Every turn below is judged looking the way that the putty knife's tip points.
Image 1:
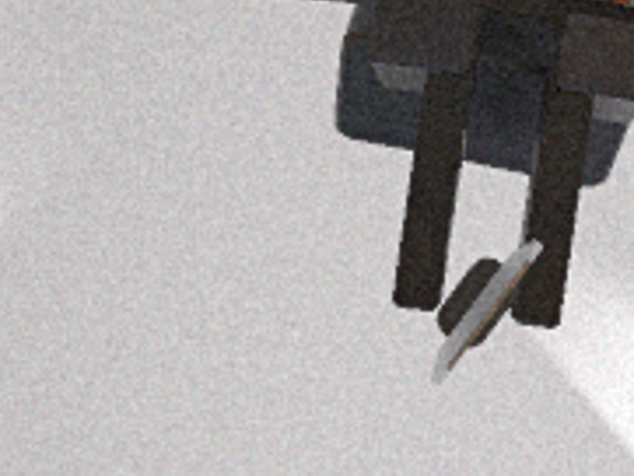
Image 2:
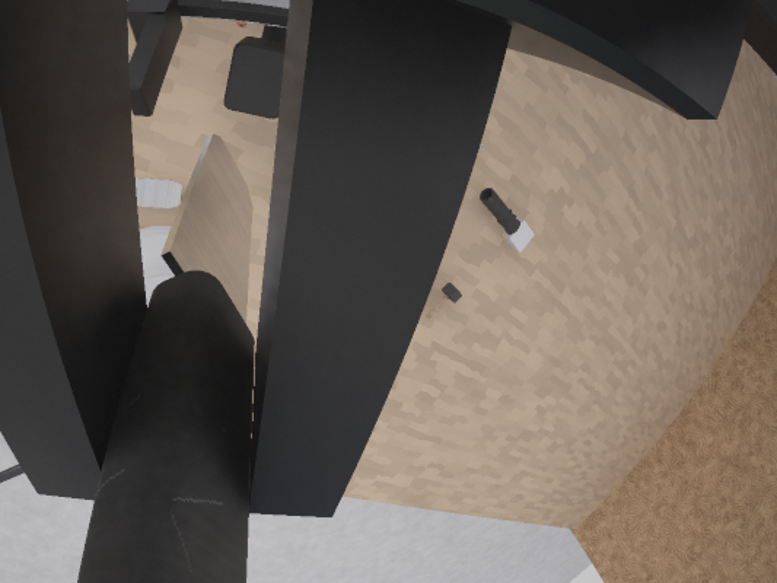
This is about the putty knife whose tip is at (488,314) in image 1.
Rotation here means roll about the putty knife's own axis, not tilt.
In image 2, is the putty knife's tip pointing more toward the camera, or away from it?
away
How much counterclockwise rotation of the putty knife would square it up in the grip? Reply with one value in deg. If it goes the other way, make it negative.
-28.6
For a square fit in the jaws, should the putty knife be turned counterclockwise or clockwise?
clockwise
